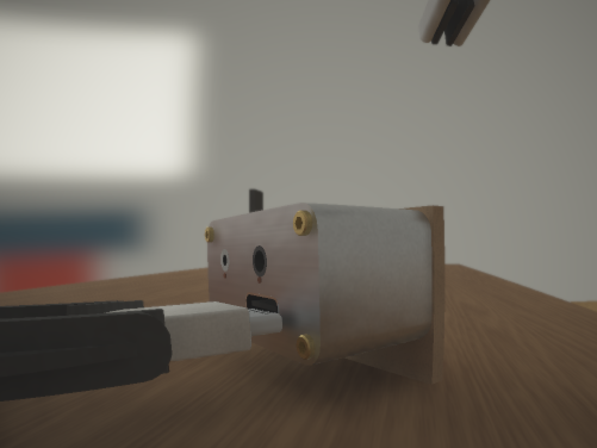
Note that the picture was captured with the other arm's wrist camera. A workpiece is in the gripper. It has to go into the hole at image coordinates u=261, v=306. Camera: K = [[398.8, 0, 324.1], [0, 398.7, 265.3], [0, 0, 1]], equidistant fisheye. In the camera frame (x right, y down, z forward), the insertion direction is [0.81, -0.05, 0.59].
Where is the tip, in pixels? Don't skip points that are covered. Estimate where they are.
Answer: (265, 319)
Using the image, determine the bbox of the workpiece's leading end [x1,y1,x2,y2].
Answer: [250, 308, 283, 331]
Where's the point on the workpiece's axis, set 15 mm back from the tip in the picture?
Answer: (218, 325)
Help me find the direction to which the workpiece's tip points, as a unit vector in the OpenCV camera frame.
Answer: [0.81, -0.05, 0.59]
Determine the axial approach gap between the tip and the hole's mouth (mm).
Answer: 2.1 mm
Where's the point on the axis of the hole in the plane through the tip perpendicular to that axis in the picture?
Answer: (254, 306)
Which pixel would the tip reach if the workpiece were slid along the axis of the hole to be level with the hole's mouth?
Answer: (271, 318)
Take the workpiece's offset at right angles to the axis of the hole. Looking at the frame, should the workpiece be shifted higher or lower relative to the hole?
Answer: Higher
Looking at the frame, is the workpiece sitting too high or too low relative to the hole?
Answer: Too low
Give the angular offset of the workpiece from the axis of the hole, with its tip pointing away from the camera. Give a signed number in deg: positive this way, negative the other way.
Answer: 0
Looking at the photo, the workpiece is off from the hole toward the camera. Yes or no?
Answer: Yes
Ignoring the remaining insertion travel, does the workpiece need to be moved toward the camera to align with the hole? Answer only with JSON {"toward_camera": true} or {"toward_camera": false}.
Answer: {"toward_camera": false}
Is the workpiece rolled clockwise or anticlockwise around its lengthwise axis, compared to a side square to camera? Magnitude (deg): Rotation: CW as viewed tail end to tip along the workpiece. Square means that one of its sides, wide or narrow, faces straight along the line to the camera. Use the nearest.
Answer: clockwise, 10 degrees
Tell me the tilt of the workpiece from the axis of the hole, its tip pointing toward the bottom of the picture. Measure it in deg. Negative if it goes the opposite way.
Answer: 0
